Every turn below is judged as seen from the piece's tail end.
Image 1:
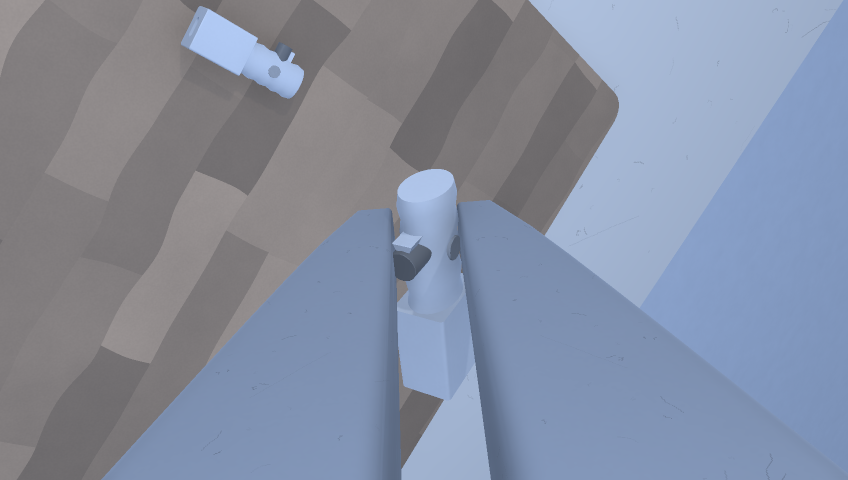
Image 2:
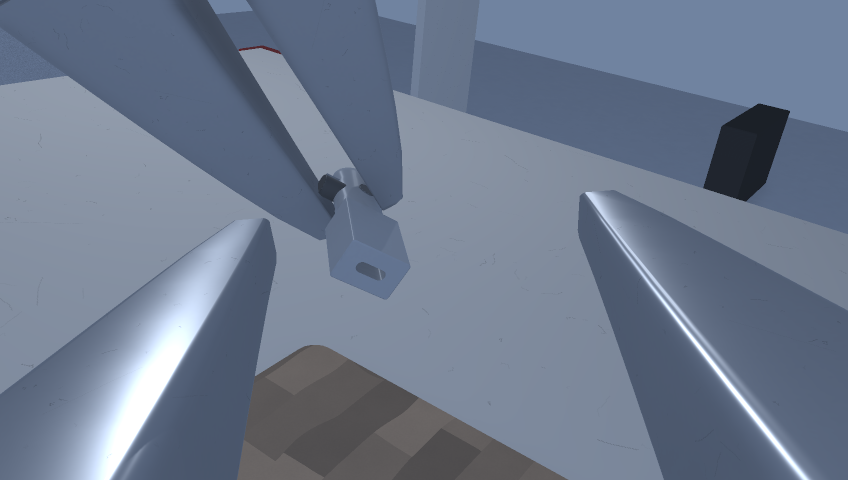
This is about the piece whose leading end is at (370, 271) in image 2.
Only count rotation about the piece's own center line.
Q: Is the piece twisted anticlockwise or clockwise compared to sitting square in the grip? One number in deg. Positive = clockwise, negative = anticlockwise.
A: 30
